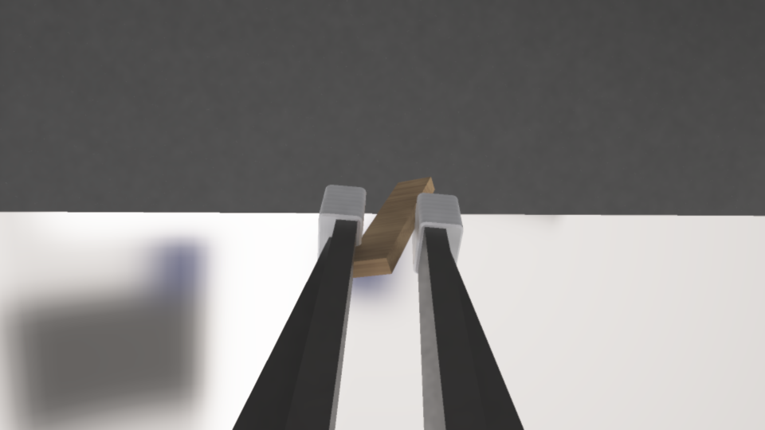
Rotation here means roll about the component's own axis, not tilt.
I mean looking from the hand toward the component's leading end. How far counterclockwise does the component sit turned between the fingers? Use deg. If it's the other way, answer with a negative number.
23
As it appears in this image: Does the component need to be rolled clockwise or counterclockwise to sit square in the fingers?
clockwise
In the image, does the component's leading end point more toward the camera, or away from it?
away
